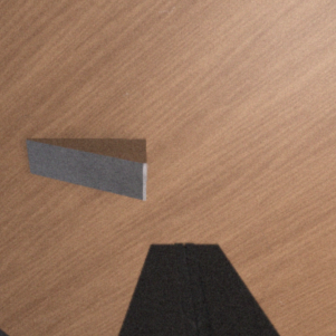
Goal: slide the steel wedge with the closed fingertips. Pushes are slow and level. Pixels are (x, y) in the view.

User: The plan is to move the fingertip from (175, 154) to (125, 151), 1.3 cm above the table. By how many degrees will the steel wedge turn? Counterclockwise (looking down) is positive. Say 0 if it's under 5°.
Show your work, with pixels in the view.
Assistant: In the view, it goes mostly left.
The center of mass is at (102, 163).
The push's line passes above the center of mass.
Pushing left, above the center of mass, turns it counterclockwise.
Answer: 8
